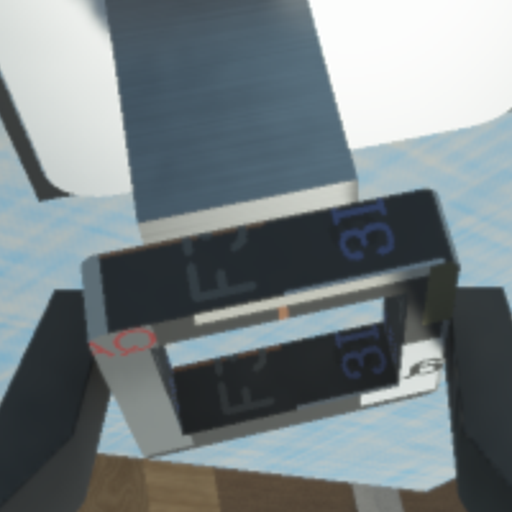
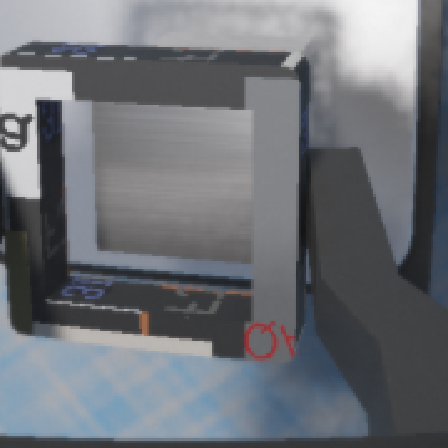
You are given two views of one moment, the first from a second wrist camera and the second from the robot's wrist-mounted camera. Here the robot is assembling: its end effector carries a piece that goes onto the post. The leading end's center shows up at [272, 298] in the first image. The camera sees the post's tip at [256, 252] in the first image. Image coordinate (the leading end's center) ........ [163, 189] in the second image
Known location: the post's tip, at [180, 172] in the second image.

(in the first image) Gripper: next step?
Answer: It's lined up and straight, so guide it straight on.

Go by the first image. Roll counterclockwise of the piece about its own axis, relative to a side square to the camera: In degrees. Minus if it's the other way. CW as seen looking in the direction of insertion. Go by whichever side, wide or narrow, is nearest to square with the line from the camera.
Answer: -1.9

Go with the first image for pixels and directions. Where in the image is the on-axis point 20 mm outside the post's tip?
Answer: [290, 413]

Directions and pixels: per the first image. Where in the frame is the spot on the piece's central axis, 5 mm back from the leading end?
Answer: [280, 337]

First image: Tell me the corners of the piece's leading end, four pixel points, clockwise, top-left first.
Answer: [76, 256], [438, 183], [420, 329], [135, 392]

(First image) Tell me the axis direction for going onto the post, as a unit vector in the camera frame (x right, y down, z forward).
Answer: [-0.24, -0.81, 0.53]

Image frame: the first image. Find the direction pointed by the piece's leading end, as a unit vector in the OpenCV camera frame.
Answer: [-0.24, -0.81, 0.53]

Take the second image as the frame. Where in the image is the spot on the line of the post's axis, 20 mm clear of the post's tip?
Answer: [137, 221]

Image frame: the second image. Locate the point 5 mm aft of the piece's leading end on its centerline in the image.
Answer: [152, 201]

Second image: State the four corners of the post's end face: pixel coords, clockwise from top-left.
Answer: [91, 78], [272, 87], [270, 265], [96, 250]

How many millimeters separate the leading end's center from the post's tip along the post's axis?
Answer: 6.3 mm

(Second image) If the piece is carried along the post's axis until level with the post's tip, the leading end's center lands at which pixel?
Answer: [175, 175]

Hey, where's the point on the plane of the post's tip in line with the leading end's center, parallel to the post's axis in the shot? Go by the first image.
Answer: [262, 249]
